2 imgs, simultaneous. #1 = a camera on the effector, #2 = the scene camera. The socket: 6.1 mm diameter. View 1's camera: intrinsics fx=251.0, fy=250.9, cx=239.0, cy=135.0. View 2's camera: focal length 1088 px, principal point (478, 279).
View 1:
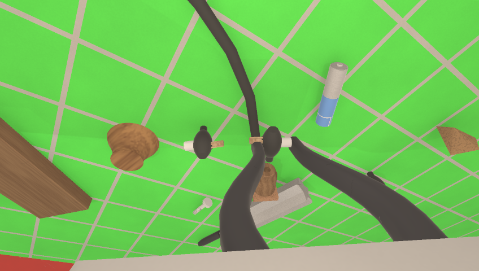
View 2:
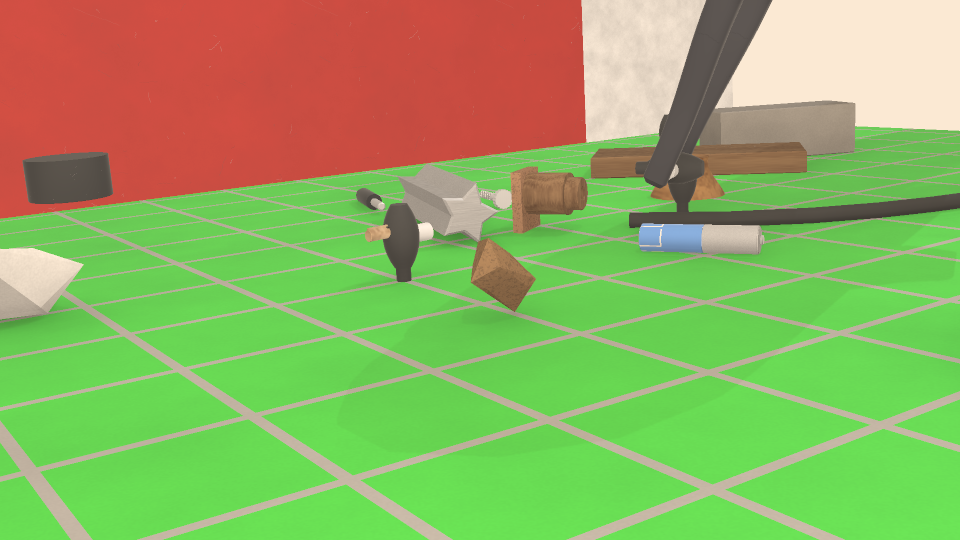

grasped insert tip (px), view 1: (269, 159)
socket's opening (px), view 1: (266, 169)
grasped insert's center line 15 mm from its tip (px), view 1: (271, 143)
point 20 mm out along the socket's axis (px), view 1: (268, 151)
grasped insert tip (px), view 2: (636, 168)
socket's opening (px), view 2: (582, 193)
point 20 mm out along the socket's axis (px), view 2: (628, 194)
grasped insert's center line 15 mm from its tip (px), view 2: (672, 168)
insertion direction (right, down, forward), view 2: [-0.91, -0.04, 0.41]
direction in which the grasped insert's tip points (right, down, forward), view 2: [-0.91, -0.04, 0.41]
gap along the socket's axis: 23 mm
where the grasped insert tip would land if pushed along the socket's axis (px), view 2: (583, 168)
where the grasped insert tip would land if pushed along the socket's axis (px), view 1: (266, 180)
